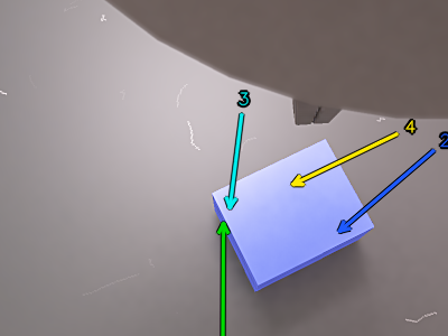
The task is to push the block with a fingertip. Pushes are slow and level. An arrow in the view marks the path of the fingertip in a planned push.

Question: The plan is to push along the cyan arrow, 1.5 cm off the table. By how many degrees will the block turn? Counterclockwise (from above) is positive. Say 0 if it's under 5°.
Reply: 22
